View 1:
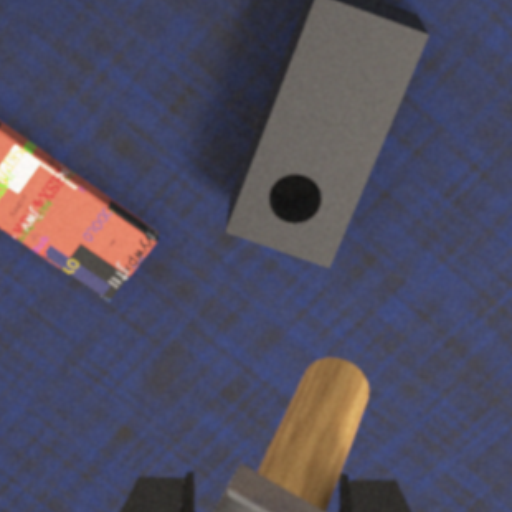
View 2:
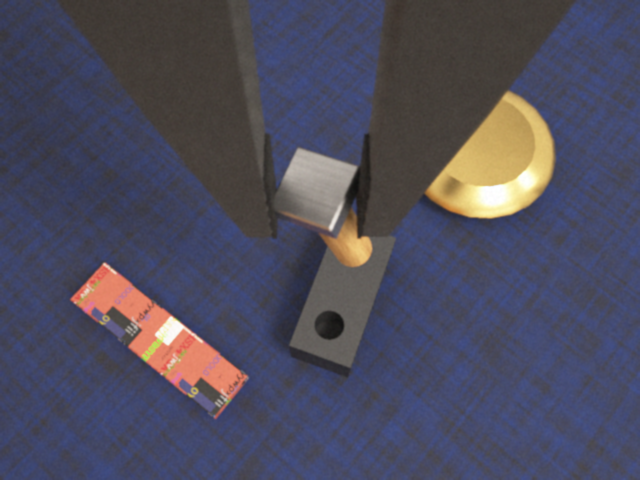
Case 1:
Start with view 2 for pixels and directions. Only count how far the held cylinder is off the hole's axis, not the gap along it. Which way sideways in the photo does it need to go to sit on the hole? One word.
left
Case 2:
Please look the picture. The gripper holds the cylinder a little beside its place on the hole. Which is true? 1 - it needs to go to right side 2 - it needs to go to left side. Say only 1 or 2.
2
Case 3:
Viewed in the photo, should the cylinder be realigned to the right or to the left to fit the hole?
Left
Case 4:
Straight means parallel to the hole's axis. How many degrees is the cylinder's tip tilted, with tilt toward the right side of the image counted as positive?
15°
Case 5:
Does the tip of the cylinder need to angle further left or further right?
Further left
